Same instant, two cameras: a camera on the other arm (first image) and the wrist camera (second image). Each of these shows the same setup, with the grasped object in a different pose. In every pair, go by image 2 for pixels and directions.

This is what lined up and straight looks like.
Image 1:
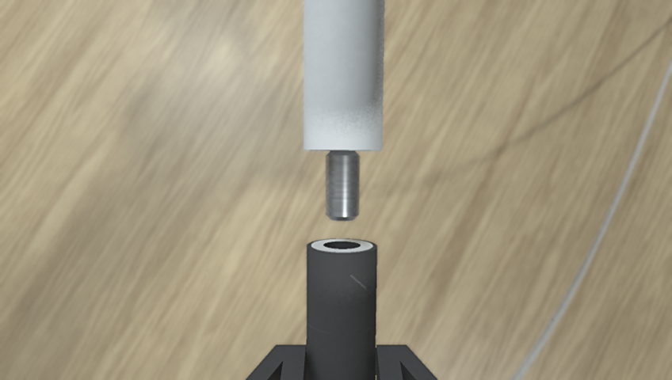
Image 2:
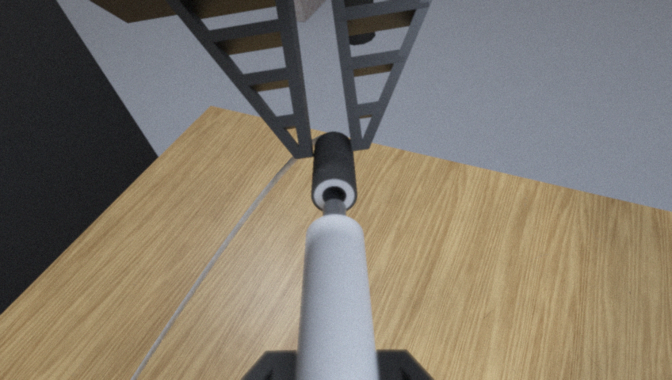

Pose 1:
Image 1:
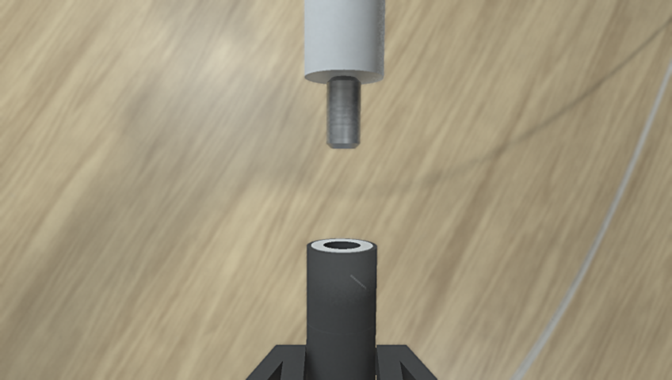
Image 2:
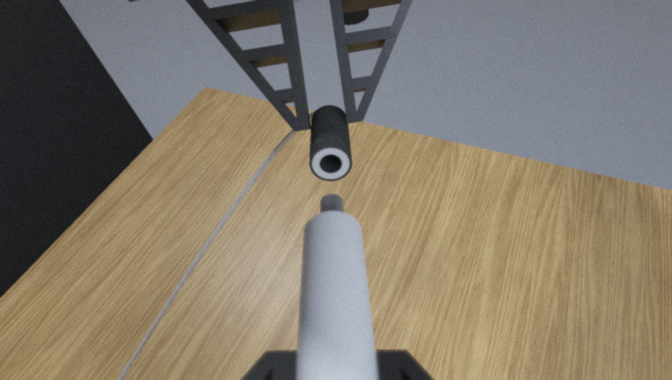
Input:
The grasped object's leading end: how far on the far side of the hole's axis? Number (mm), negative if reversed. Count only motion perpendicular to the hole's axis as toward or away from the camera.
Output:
0.1
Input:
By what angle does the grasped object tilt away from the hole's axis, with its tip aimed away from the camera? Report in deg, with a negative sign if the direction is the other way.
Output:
0.0
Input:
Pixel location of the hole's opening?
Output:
x=330, y=163

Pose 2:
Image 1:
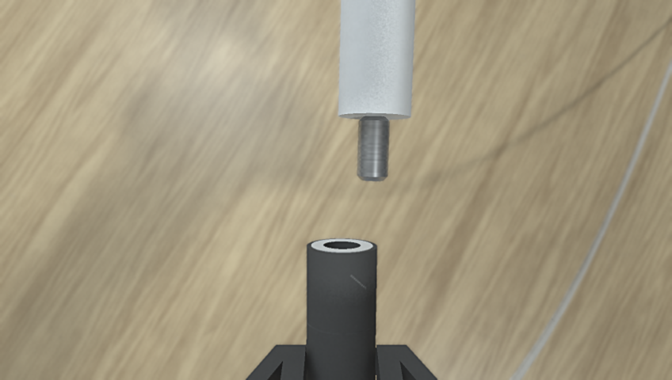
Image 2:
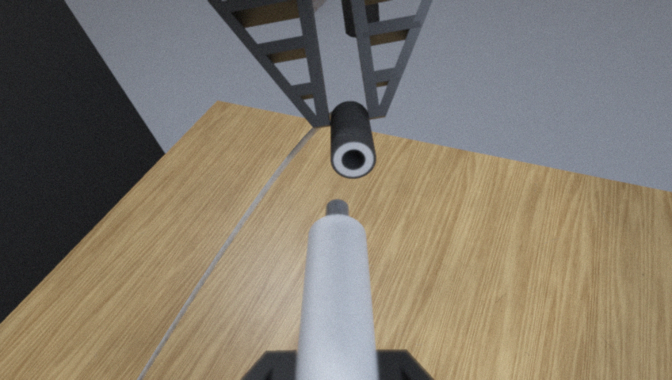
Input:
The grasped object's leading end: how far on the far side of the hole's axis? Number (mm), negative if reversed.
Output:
6.6
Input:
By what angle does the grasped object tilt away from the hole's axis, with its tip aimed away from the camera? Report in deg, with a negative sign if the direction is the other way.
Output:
0.2
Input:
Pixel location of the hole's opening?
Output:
x=353, y=159

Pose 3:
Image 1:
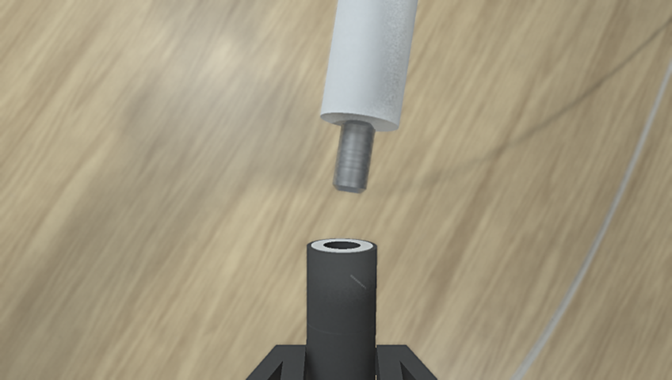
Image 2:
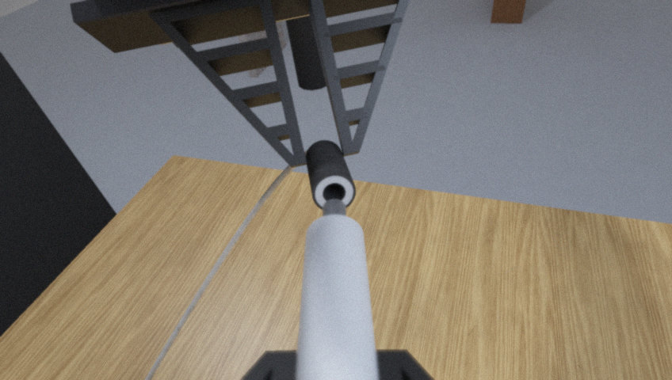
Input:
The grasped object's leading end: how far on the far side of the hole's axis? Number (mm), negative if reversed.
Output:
-1.4
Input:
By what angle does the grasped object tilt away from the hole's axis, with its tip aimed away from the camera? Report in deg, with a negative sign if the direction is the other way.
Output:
-5.2
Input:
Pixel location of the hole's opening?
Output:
x=334, y=193
